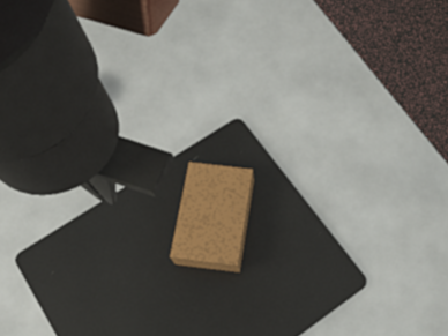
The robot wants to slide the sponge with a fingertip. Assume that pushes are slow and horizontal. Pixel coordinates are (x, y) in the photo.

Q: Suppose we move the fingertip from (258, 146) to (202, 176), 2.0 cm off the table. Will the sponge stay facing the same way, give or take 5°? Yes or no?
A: No

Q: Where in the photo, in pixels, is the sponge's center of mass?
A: (214, 216)

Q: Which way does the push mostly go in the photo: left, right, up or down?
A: left
